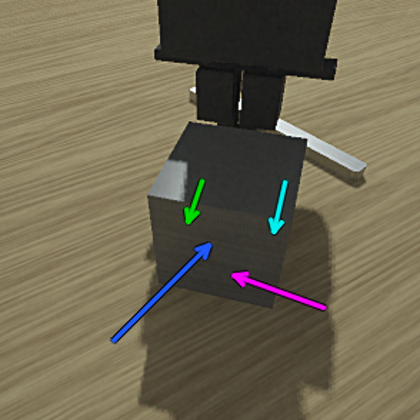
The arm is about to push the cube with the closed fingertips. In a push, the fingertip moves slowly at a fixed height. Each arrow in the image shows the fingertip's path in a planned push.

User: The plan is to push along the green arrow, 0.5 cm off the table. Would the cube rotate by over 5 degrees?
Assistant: Yes.

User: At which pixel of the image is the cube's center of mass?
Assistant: [230, 213]

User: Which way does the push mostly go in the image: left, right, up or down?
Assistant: down
